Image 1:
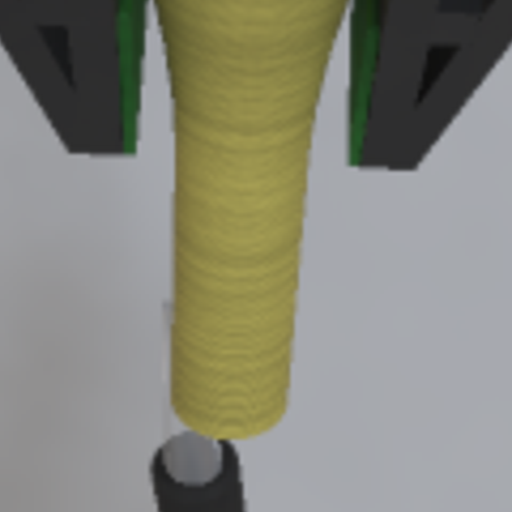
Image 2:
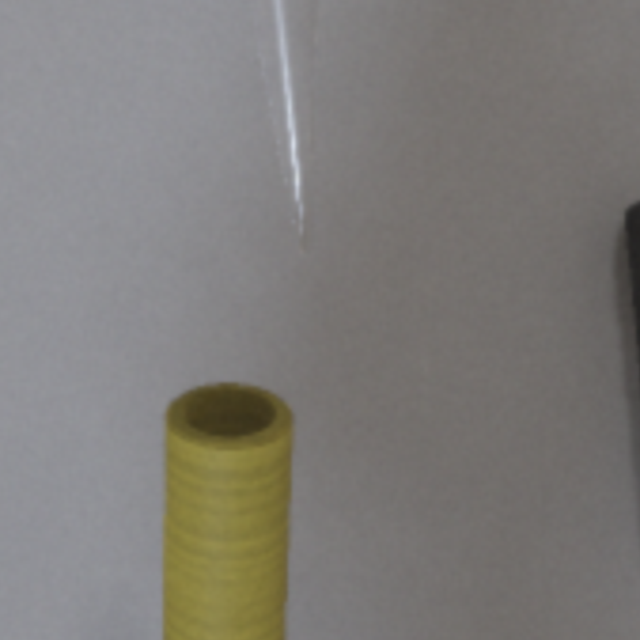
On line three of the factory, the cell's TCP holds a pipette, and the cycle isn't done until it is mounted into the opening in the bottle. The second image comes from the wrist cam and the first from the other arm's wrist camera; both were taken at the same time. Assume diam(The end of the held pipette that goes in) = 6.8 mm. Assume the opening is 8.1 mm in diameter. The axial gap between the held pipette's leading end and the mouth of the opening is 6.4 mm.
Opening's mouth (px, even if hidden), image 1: (229, 400)
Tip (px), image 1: (167, 305)
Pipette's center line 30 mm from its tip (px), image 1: (195, 473)
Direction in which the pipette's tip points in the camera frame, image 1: [-0.09, -0.52, -0.85]
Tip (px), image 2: (304, 249)
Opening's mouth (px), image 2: (229, 412)
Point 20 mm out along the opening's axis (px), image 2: (234, 195)
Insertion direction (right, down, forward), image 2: [-0.03, 0.95, 0.32]
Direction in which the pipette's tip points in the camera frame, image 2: [0.09, 0.98, 0.19]
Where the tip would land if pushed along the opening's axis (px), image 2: (302, 309)
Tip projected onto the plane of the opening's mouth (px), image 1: (168, 257)
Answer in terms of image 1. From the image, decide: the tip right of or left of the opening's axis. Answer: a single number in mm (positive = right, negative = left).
-6.4
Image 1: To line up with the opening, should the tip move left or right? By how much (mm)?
Right, 6.4 mm
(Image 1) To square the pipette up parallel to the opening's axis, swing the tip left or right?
Right
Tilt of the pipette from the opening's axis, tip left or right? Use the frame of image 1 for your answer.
Left
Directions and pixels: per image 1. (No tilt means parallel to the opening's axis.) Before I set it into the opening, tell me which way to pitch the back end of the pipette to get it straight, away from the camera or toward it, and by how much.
Toward the camera by 7°
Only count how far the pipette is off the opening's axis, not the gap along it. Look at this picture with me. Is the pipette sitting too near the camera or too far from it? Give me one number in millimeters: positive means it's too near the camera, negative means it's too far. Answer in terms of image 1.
-20.3 mm
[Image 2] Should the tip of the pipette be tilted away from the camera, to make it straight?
Yes
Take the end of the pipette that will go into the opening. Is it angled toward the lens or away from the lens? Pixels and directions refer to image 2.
Toward the lens
